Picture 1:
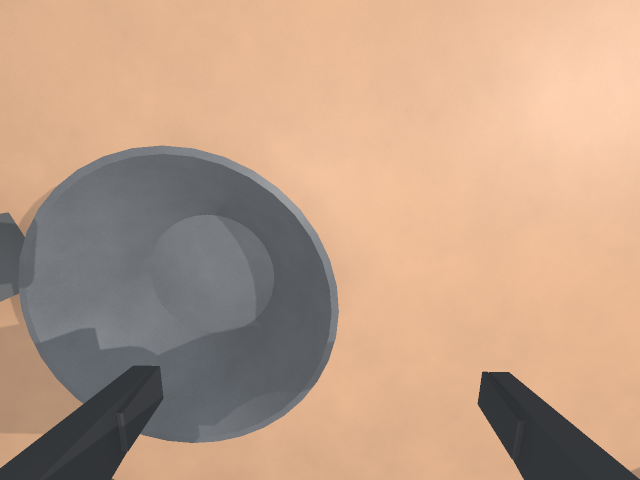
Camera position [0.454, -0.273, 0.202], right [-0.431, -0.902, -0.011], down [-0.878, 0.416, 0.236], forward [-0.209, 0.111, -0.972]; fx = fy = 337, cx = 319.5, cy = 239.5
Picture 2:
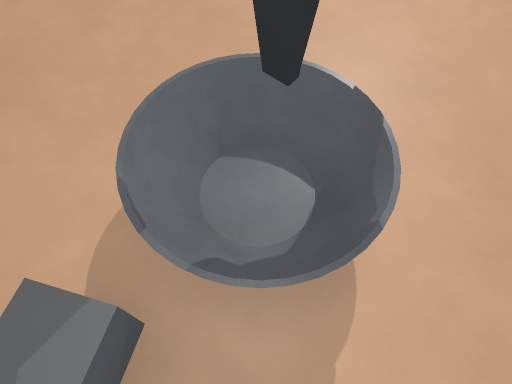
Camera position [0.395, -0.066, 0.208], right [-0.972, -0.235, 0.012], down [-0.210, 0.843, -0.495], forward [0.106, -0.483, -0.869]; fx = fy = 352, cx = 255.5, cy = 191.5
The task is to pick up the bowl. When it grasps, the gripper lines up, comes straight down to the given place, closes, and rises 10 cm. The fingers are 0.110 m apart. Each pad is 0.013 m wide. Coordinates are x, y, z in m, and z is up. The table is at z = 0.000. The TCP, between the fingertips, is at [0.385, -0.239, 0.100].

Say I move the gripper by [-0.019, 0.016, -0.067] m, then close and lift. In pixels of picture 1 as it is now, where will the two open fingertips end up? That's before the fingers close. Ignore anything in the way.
[211, 342] and [408, 345]

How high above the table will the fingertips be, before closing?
0.033 m

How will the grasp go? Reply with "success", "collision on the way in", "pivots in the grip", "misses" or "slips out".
pivots in the grip

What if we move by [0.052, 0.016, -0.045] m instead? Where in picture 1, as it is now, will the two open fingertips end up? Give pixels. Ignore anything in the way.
[117, 239] and [362, 243]

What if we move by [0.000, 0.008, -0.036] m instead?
[184, 336] and [425, 341]

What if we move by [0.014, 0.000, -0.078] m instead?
[213, 272] and [408, 275]

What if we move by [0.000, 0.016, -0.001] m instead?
[124, 397] and [433, 402]
